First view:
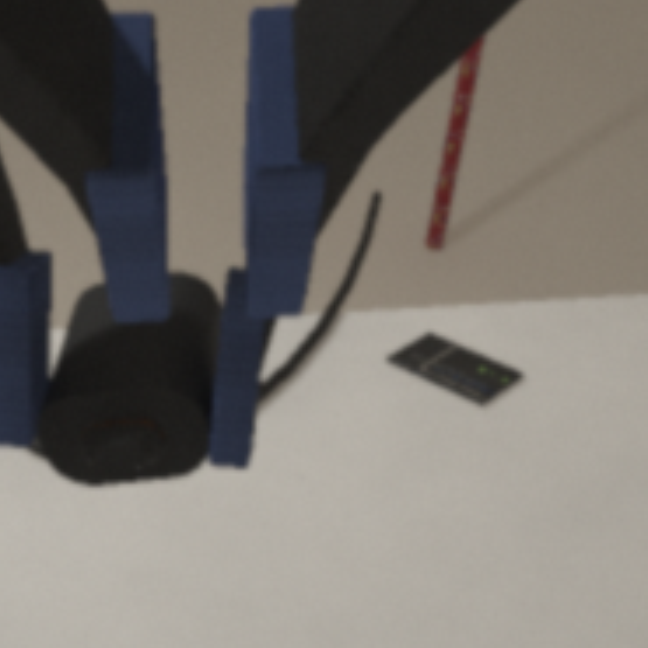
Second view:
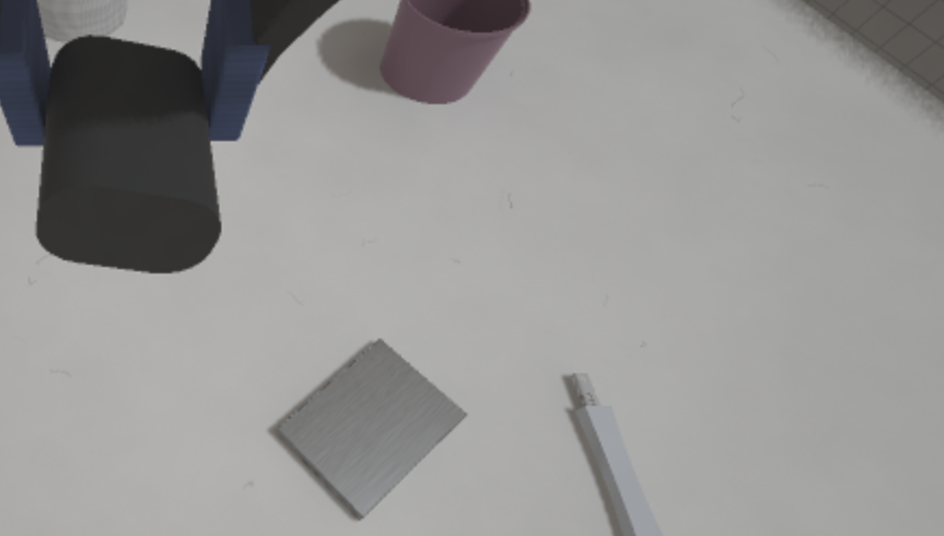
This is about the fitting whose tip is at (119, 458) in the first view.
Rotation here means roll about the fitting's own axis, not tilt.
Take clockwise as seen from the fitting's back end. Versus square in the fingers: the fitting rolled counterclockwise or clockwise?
Clockwise
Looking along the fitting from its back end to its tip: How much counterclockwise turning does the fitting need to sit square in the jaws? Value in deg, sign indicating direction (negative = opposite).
15
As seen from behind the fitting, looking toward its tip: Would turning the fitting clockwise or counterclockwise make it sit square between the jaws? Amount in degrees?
Counterclockwise, 15°
